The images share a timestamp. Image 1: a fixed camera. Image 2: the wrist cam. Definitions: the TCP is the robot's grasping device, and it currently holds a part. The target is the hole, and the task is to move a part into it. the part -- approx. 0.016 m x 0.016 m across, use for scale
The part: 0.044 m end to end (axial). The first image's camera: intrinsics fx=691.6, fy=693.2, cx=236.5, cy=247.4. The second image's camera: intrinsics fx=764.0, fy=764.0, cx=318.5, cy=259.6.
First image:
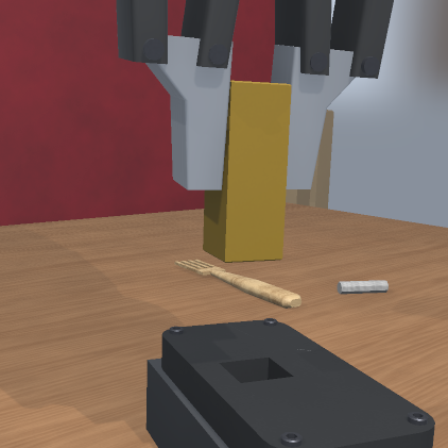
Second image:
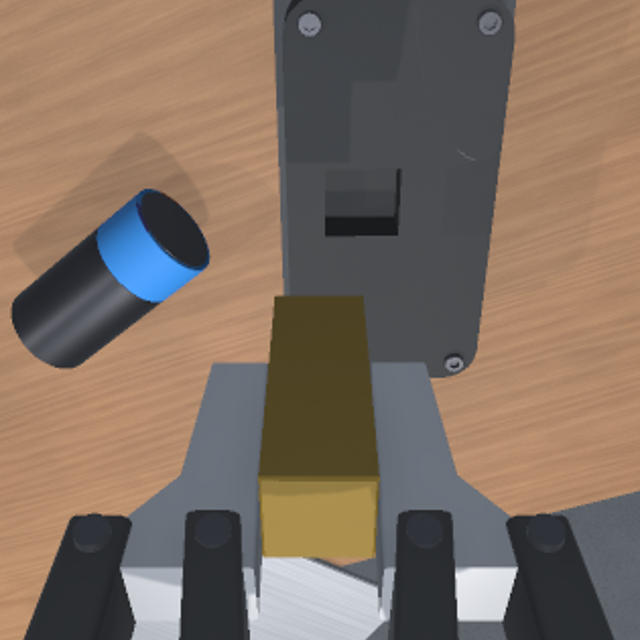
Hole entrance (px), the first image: x=255, y=369
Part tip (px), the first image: x=241, y=255
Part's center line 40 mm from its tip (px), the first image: x=248, y=99
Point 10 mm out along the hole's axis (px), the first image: x=257, y=336
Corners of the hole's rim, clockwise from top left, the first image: x=218, y=362, x=268, y=357, x=293, y=376, x=240, y=383
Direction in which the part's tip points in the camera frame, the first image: [-0.04, 0.98, 0.19]
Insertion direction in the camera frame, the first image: [-0.04, 0.98, 0.19]
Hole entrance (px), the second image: x=362, y=203
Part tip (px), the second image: x=319, y=330
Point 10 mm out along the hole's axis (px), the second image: x=364, y=224
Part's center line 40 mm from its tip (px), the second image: x=318, y=497
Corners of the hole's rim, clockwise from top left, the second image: x=325, y=169, x=401, y=168, x=398, y=235, x=325, y=236
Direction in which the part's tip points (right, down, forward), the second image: [0.00, -0.51, 0.86]
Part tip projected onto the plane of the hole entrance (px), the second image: x=319, y=237
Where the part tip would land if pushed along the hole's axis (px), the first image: x=236, y=384
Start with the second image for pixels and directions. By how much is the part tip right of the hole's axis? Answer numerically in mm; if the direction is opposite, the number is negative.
-10.1
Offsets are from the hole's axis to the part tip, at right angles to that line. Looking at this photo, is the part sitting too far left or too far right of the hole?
It's sitting too far left.
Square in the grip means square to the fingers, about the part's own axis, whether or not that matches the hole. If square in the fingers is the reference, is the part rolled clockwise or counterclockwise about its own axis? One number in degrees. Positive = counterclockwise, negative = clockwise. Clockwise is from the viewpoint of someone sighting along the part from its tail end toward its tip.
0
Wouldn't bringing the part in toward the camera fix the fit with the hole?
Yes
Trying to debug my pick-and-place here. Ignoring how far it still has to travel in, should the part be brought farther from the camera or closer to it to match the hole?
Closer
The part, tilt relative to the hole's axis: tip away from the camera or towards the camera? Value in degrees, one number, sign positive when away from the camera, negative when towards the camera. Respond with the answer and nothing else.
0
